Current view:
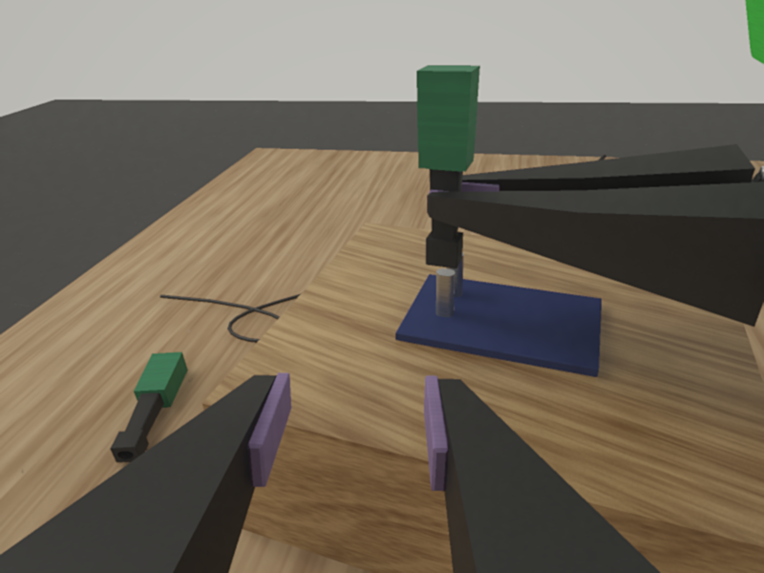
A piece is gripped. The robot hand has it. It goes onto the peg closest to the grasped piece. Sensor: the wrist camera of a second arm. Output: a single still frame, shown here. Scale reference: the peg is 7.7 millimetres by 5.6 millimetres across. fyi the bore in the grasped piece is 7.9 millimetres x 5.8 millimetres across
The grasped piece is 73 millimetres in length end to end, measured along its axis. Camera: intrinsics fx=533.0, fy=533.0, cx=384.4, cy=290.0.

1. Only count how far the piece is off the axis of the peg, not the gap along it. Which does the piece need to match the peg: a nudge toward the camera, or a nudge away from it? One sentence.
It needs a nudge away from the camera.
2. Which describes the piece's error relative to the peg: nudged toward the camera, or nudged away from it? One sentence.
It's nudged toward the camera.
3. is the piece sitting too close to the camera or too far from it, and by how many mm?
too close to the camera, 2.0 mm
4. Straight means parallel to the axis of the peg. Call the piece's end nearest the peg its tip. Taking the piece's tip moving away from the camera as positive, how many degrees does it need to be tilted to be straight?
2°
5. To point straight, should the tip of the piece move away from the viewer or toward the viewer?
away
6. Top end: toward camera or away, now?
away
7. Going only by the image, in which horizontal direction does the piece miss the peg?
Leftward
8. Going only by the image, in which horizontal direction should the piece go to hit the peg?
Rightward
